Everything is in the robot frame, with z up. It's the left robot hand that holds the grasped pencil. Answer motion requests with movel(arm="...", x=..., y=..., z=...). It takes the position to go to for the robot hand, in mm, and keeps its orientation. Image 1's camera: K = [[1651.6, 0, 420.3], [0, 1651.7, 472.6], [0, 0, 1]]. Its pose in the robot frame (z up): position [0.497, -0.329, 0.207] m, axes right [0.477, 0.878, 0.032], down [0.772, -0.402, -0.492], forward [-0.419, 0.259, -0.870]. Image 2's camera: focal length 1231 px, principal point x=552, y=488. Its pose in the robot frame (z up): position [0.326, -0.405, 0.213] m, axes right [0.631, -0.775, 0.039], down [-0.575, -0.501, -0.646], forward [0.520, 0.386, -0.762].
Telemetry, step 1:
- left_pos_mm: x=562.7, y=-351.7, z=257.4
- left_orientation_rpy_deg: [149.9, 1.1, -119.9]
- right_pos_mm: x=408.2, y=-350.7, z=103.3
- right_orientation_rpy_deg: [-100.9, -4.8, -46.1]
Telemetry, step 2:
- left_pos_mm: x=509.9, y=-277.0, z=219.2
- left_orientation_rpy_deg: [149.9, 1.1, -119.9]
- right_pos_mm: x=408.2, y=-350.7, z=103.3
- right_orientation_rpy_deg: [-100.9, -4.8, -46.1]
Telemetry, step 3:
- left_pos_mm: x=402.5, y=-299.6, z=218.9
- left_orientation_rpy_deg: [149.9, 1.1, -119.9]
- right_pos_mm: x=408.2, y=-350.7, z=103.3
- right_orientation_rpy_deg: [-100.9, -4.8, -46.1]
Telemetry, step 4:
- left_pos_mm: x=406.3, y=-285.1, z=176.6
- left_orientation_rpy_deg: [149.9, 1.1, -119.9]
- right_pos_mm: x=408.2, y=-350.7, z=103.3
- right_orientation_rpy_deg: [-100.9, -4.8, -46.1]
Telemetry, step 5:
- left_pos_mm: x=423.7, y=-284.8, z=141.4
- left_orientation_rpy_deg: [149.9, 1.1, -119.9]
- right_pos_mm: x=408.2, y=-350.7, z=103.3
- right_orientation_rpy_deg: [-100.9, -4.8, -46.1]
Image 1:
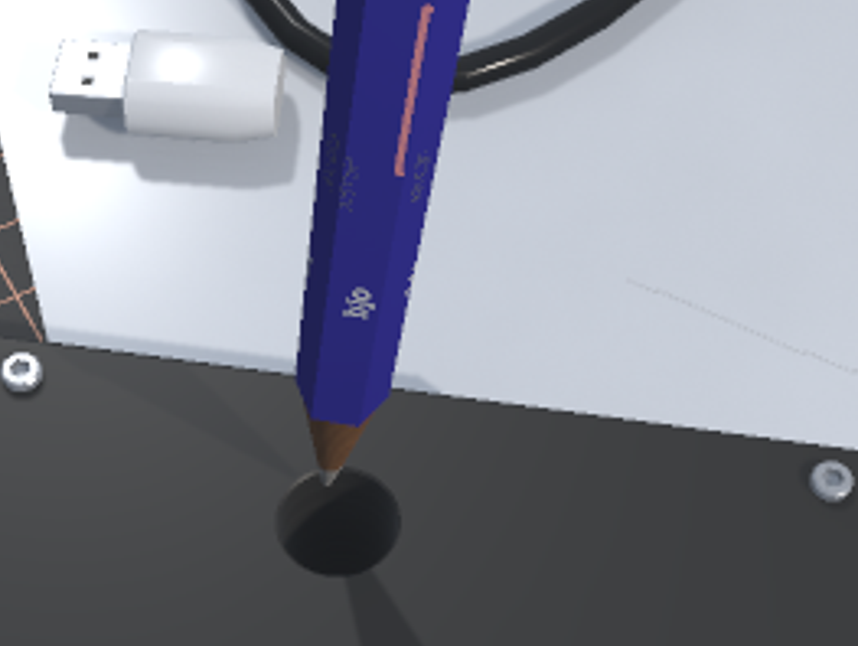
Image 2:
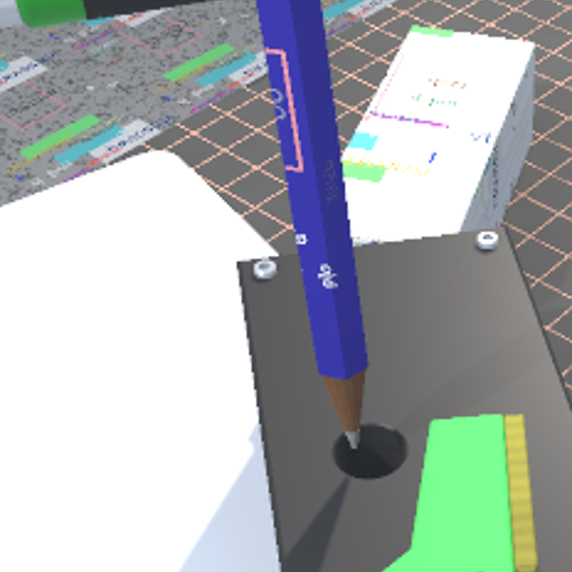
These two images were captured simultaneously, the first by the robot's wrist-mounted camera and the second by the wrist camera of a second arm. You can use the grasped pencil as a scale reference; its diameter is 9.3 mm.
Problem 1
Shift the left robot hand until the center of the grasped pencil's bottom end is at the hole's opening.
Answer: movel(arm="left", x=426.8, y=-285.1, z=138.1)
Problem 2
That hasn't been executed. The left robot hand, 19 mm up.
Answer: movel(arm="left", x=423.7, y=-284.8, z=160.4)
